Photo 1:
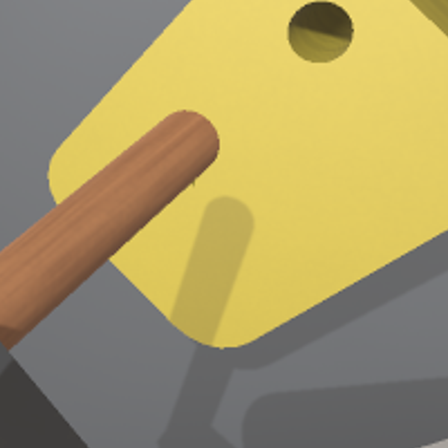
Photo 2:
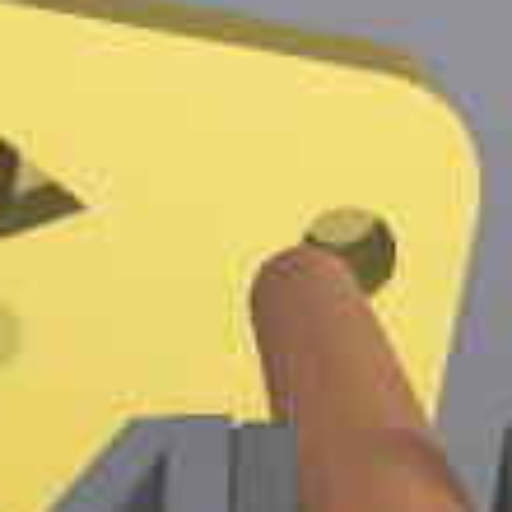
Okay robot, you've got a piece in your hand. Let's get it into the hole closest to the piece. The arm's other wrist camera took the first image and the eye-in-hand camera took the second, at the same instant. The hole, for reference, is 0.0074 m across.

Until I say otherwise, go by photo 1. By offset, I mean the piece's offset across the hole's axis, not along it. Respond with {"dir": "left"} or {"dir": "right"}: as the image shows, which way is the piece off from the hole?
{"dir": "left"}
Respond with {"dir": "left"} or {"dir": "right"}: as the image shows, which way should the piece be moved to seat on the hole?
{"dir": "right"}
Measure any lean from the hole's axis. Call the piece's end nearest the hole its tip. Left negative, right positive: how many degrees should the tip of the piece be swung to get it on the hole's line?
-2°
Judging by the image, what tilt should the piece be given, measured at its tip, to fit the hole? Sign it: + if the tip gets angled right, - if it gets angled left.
-2°
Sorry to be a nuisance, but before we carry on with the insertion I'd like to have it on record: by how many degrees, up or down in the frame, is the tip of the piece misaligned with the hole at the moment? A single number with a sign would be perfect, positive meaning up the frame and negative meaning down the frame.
-3°
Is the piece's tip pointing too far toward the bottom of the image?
Yes
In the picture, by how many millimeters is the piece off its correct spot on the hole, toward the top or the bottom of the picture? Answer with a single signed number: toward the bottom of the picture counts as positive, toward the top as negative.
+2.9 mm
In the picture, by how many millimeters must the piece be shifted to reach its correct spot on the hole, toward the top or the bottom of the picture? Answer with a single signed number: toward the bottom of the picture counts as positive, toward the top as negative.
-2.9 mm
